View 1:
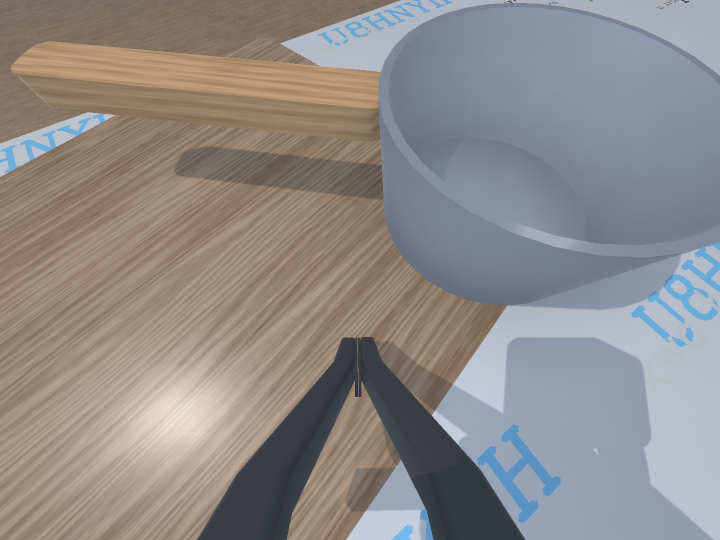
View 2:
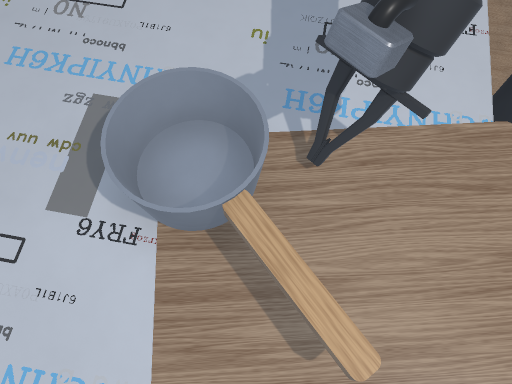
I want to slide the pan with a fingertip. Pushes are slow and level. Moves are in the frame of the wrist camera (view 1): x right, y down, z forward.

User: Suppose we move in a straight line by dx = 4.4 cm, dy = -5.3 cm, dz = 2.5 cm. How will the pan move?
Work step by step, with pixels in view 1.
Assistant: The push goes from [357, 348] to [448, 224].
In view 1, it goes mostly up.
The center of mass is at [483, 173]. Projected to the push's height, it's at [473, 192].
The push's line passes through the center of mass.
Pushing up, through the center of mass, slides it with almost no turn.
Answer: It slides along with almost no turn.
